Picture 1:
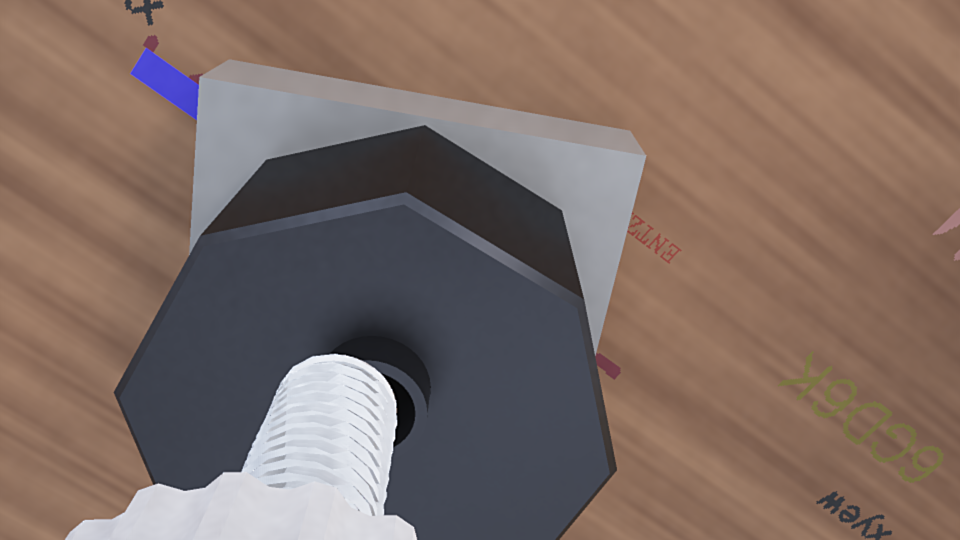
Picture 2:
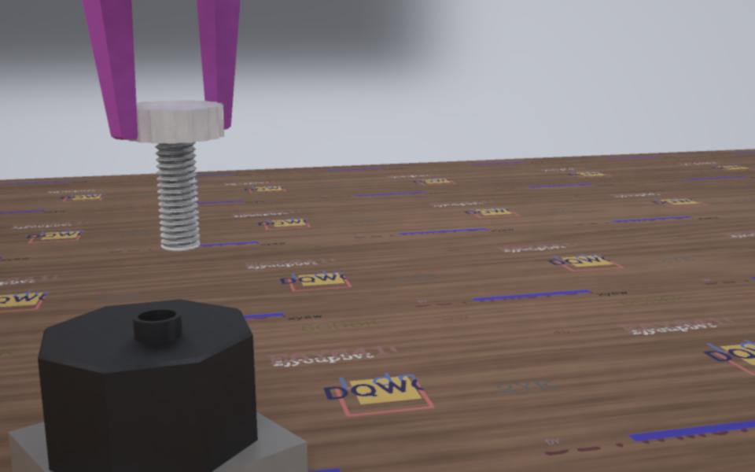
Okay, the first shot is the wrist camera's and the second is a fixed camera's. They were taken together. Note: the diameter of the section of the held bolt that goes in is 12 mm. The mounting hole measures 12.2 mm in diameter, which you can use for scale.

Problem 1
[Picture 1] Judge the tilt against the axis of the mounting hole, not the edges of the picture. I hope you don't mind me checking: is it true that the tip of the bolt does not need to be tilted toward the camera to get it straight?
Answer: No

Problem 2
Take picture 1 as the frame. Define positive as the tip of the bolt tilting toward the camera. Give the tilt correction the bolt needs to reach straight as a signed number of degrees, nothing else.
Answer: 2

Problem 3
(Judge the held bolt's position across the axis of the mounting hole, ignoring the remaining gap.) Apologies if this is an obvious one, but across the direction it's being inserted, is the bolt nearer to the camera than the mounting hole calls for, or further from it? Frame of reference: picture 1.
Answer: nearer
